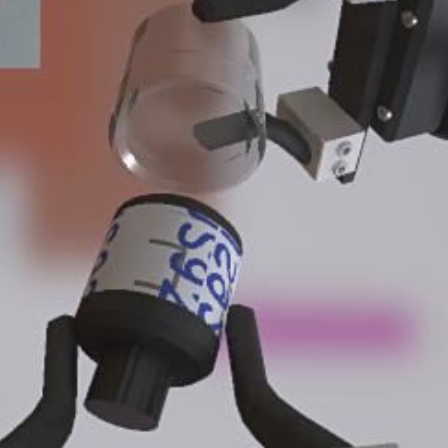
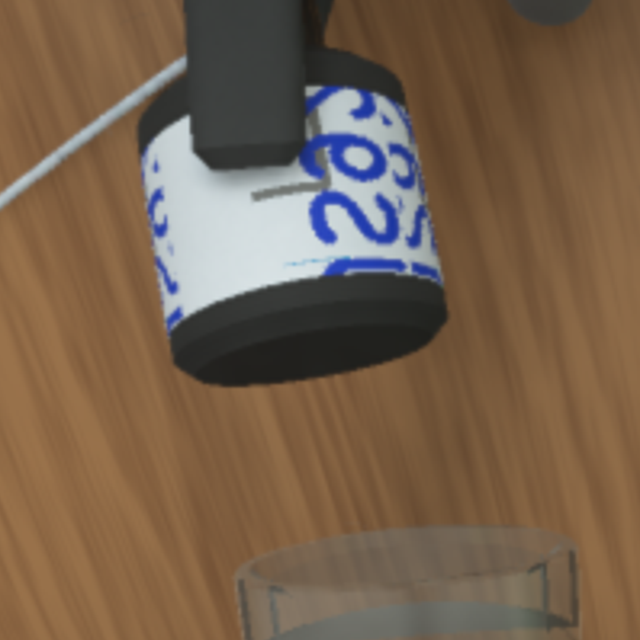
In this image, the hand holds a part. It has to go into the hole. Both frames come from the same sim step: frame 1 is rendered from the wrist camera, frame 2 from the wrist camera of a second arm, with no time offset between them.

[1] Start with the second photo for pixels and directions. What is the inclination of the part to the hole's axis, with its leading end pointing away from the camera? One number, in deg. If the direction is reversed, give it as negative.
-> -10

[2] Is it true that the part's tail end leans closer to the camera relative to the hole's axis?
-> No

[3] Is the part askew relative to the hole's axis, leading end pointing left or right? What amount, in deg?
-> Right, 4°

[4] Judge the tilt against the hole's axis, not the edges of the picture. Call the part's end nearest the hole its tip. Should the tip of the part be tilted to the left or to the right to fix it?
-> The tip should be tilted to the left.

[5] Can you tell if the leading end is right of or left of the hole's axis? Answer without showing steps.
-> Left

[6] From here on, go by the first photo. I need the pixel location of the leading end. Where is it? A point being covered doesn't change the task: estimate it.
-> (179, 232)

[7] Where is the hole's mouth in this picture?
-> (186, 142)

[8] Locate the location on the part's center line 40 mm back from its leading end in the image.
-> (125, 400)

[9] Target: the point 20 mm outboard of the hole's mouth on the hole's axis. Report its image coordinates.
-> (180, 202)

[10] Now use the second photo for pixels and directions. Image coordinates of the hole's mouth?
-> (404, 550)

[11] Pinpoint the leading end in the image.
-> (314, 357)

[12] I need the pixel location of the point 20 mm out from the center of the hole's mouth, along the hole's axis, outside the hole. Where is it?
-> (387, 366)

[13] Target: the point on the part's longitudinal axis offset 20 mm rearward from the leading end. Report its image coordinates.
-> (283, 186)

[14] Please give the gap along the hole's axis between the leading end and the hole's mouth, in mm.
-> 21.8 mm

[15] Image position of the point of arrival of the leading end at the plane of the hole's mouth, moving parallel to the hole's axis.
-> (336, 557)

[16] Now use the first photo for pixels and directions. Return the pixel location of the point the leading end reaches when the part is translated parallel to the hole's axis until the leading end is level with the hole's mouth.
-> (186, 165)

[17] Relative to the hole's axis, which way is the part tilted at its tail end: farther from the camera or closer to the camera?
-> Farther

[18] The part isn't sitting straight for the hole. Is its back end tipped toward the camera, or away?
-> Away
